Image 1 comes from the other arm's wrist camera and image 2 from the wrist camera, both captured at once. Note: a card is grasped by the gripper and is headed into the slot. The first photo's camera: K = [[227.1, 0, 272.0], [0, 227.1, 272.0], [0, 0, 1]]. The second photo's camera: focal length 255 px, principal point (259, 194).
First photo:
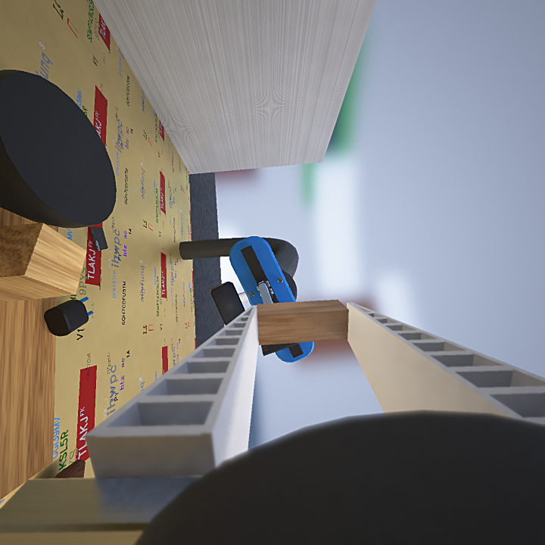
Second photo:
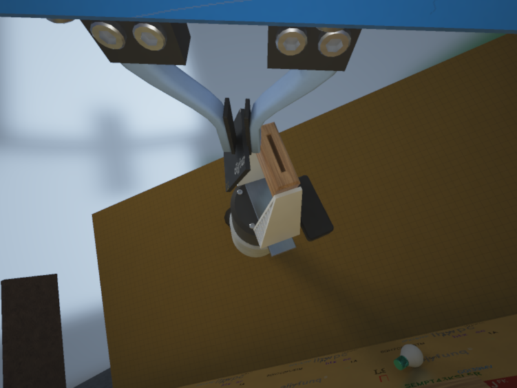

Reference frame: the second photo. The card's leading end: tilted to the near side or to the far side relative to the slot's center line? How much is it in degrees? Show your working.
Leading end at (226, 167)
30 mm back along its center line: (243, 140)
If it were straight, that would be at (224, 135)
The difference has a component of 0.0 px to the near side
At about 2.45 px/mm, that's 0.0 / 2.45 = 0.0 mm
Its back end leans asin(0.0 / 30) = 0° that way
Final answer: 0°
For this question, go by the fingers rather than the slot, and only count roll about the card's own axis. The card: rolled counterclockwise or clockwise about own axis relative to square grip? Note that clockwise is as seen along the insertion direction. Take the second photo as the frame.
counterclockwise
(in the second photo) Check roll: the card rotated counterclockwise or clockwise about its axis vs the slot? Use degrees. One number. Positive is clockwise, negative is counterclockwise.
14
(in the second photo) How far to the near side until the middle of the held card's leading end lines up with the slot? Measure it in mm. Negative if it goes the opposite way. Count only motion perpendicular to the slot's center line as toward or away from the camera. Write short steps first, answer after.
The second photo: leading end at (226, 167), slot at (276, 152)
The first photo: leading end at (281, 349), slot at (298, 313)
Let g be the gap along the axis, d the offset away from the second photo's camera, and s the offset to the right in the second photo
s ≈ -24.3 mm
In the second photo it looks -14.4 mm out along the axis: 0.46 g + 0.87 d + 0.15 s = -14.4
In the first photo it looks -20.1 mm across the axis (right is positive): 0.99 d - 0.11 s = -20.1
Solving: g = 20.1 mm, d = -23.0 mm
Final answer: -23.0
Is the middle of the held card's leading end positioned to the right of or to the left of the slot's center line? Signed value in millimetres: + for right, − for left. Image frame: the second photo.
-24.3
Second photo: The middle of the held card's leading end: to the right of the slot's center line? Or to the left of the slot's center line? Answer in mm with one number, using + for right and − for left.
-24.3
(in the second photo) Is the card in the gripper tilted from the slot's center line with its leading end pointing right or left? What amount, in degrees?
left, 14°
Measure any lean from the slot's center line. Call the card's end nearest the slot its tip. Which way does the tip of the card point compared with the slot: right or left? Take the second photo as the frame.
Left
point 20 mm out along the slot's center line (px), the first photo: (293, 300)
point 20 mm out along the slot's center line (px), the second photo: (282, 135)
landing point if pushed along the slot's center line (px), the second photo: (227, 181)
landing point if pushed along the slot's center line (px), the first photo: (284, 368)
